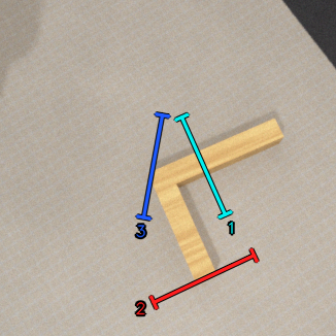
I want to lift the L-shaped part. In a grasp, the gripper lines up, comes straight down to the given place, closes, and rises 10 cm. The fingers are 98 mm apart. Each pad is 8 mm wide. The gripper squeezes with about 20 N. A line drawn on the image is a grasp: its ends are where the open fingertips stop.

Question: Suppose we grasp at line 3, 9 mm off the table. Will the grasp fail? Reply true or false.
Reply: true
